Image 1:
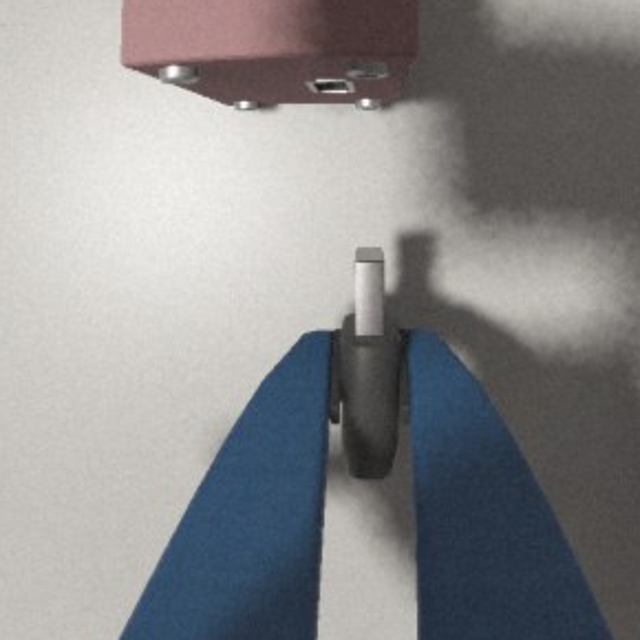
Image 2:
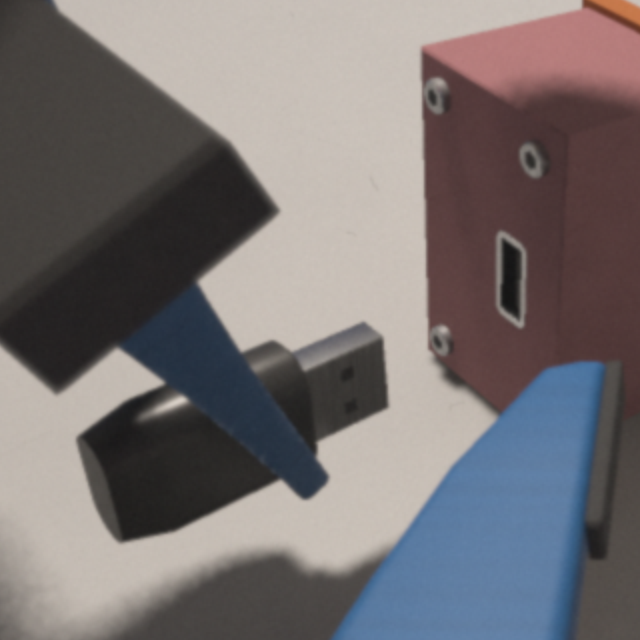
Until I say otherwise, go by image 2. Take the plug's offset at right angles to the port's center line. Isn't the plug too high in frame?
No
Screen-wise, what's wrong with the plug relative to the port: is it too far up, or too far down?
It's too far down on the screen.
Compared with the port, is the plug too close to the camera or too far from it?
Too close
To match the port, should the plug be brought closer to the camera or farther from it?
Farther
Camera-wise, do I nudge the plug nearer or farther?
farther
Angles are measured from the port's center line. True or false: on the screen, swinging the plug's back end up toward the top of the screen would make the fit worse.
False
